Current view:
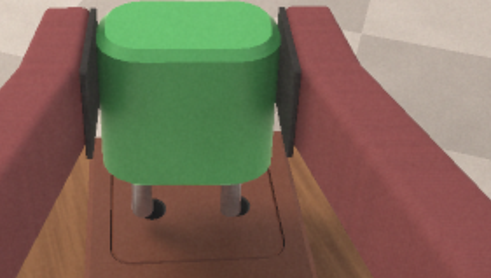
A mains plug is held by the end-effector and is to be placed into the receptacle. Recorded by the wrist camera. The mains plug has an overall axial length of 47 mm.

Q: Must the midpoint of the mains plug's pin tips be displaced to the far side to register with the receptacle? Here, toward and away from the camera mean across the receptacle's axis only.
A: Yes

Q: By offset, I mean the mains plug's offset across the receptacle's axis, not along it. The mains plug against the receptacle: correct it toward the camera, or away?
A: away

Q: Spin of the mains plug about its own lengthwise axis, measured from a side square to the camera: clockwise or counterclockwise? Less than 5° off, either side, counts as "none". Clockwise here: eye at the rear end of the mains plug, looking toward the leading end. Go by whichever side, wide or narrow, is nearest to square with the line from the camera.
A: none

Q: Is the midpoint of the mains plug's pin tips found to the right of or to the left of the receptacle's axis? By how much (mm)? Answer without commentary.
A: 1.7 mm left

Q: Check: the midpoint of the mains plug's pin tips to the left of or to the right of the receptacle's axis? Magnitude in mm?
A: 1.7 mm left

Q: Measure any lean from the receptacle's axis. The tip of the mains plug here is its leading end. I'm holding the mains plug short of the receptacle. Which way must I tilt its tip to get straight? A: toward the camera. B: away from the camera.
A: B
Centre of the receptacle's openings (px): (194, 207)
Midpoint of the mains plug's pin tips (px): (186, 212)
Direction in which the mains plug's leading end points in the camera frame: [0.00, 0.86, 0.51]
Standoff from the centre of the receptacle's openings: 3.9 mm
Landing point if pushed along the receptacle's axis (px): (186, 223)
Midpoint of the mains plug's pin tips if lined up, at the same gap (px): (194, 195)
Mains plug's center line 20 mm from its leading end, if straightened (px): (187, 144)
